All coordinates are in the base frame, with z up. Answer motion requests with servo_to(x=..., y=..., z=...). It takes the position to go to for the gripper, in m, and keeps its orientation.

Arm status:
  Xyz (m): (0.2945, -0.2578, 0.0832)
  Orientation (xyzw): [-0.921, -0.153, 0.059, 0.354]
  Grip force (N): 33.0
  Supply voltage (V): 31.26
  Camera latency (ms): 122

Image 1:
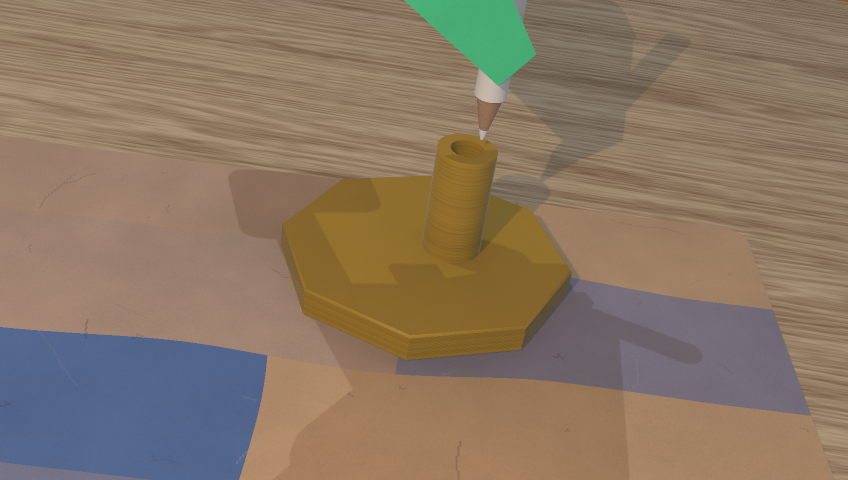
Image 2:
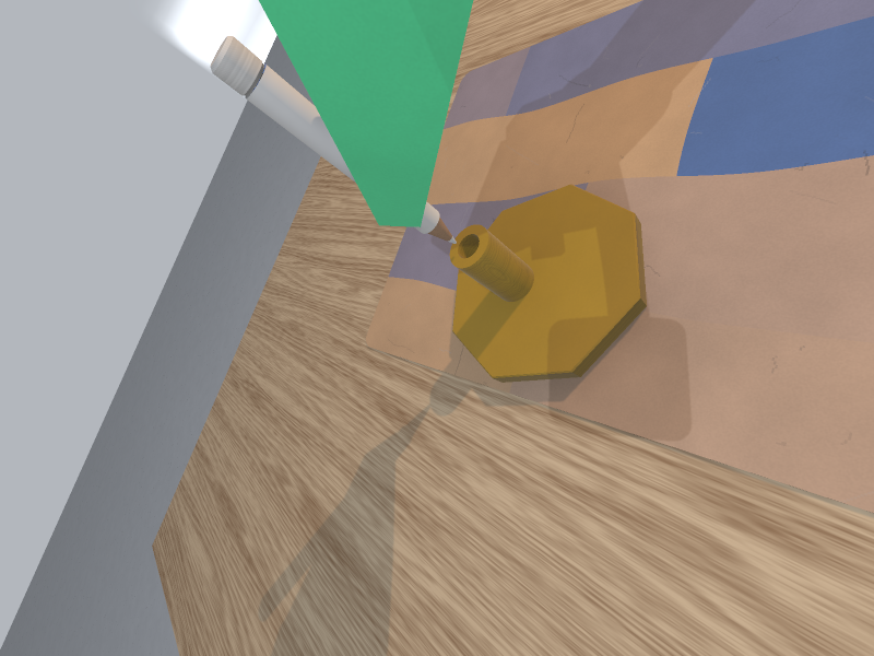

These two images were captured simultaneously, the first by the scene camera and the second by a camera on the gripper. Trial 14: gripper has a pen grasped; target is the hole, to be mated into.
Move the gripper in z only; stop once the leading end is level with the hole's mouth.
servo_to(x=0.2945, y=-0.2578, z=0.0793)
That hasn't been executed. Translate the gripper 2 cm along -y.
servo_to(x=0.2945, y=-0.2778, z=0.0832)
